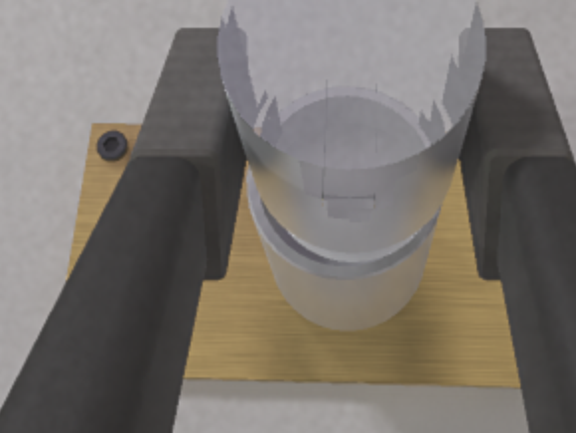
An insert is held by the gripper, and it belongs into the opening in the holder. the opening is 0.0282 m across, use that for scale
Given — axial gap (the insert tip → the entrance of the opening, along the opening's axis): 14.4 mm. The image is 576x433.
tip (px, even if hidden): [353, 177]
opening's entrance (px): [345, 177]
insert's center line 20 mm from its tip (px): [352, 131]
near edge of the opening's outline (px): [347, 266]
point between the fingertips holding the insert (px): [353, 84]
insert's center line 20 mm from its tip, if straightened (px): [352, 131]
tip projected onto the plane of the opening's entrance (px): [353, 204]

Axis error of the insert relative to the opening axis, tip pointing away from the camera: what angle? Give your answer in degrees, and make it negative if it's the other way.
0.0

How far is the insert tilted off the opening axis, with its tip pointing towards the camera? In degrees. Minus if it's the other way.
0.0

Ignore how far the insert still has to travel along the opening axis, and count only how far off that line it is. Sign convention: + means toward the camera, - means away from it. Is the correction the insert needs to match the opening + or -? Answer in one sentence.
The correction is -.
